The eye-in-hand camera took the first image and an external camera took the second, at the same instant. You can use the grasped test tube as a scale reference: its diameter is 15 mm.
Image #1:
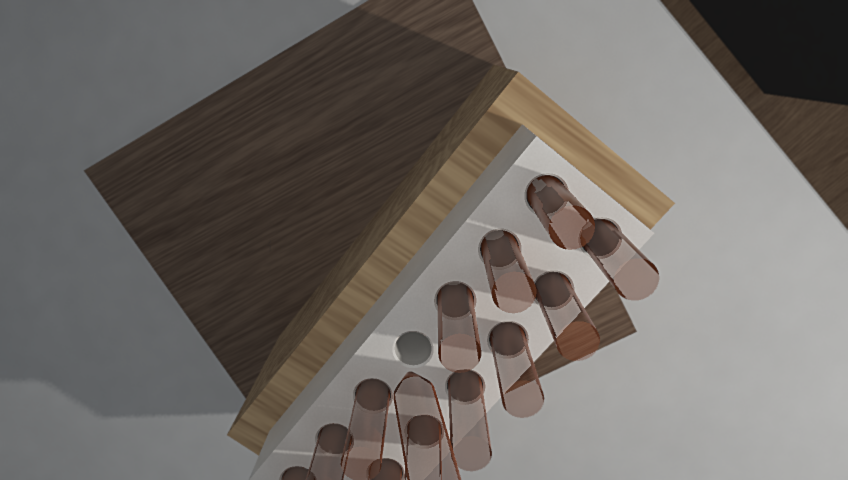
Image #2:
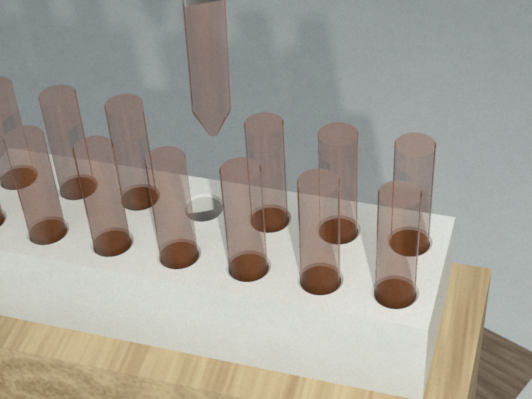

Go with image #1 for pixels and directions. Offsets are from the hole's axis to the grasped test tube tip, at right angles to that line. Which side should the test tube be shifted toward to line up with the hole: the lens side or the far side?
the far side

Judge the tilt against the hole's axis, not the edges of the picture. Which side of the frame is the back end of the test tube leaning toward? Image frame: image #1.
Right

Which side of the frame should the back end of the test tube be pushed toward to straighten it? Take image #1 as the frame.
Left

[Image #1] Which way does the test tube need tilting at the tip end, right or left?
Right
